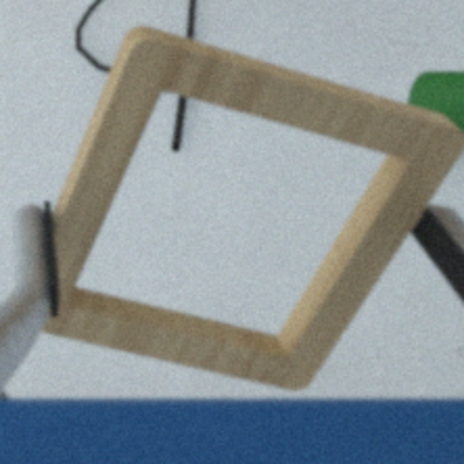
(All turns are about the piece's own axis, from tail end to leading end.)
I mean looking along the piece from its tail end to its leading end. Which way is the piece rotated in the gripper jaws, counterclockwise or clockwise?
Clockwise

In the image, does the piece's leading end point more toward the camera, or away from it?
Away
